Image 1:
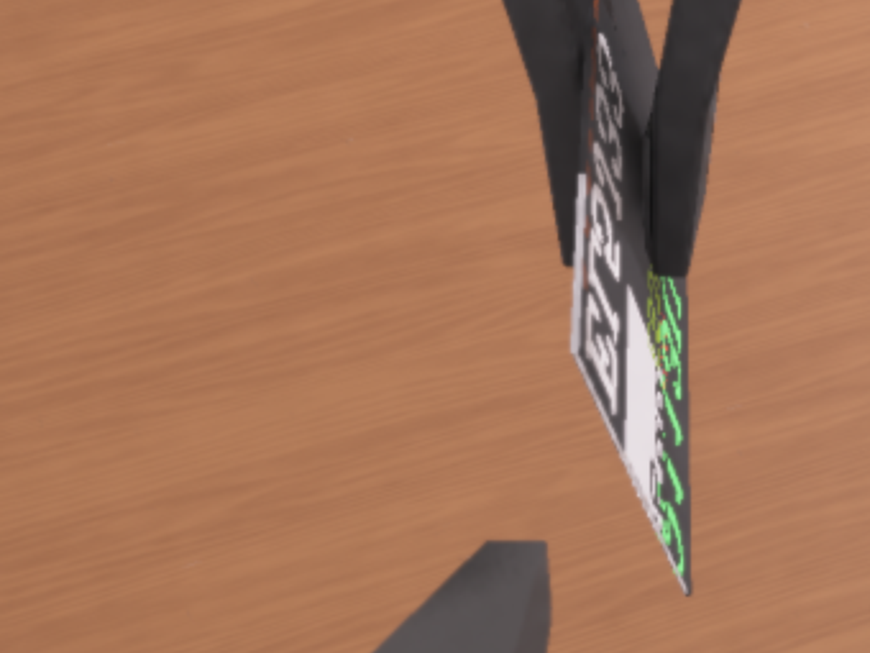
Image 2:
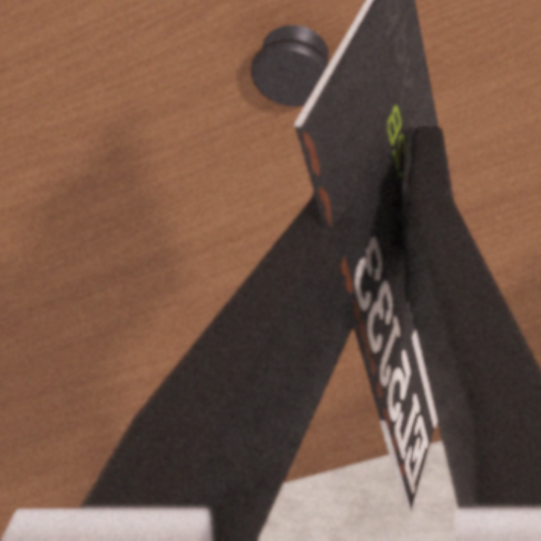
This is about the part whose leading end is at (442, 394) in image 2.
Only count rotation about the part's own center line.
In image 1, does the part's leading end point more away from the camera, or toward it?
Toward

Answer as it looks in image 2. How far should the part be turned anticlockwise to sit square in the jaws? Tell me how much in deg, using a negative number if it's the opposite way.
12

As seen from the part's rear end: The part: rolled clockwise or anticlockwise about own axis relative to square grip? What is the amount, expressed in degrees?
12° clockwise

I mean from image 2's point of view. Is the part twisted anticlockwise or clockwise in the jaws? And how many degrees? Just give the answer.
12° clockwise
